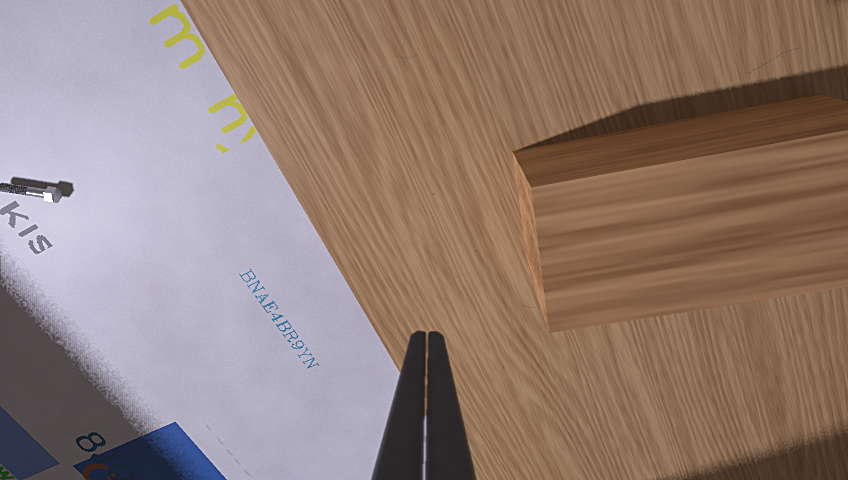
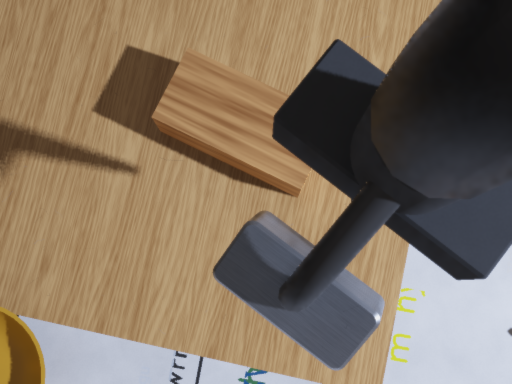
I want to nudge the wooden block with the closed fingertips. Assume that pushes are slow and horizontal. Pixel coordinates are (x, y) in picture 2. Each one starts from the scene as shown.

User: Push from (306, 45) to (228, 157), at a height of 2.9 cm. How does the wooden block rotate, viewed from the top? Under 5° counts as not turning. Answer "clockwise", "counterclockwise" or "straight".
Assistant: clockwise

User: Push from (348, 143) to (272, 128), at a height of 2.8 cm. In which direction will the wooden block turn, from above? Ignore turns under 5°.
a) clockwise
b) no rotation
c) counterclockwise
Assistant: b

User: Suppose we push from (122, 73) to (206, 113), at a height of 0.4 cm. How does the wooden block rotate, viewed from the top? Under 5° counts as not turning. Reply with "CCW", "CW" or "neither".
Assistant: neither

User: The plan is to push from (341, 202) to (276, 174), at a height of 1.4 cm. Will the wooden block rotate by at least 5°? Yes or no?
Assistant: Yes

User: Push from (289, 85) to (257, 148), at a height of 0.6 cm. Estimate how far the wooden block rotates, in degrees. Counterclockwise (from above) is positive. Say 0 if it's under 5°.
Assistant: -31

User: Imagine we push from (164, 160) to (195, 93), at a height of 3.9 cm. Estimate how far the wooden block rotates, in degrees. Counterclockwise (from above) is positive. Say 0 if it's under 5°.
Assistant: -24
